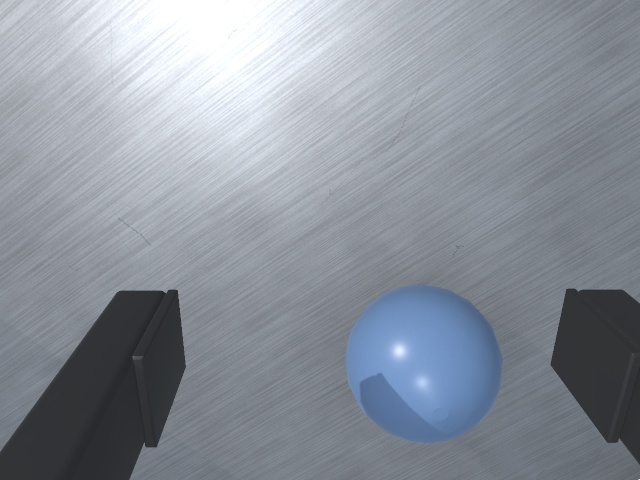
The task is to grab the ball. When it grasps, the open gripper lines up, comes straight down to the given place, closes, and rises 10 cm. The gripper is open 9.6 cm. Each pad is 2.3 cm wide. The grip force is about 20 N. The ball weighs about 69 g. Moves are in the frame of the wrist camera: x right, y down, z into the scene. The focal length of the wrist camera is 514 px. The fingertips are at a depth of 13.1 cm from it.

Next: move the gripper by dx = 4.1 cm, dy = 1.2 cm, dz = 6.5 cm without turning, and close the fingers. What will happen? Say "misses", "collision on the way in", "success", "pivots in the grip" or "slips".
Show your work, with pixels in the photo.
Open fingertips: (337, 329) and (586, 328)
Their height above the table: 3.2 cm
Way in: clear.
The fingers overlap it by 2.8 cm from their tips.
Width at the pads: 5.8 cm
Once gripped, the pads press on it about 15° from head-on.
Weight: about 69 g
Center of mass: (421, 361), 1.6 cm horizontally from the middle of where it's gripped
The pads can hold that.
Answer: success

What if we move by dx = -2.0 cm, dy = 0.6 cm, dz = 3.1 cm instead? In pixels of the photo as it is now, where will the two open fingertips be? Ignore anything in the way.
(143, 330) and (448, 328)

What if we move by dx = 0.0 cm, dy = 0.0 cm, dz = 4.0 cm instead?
(214, 308) and (502, 307)

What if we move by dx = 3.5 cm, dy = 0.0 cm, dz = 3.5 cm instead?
(321, 310) and (615, 309)

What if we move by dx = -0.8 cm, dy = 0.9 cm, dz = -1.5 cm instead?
(130, 382) and (553, 379)

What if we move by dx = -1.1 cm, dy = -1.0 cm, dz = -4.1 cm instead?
(56, 314) and (600, 312)
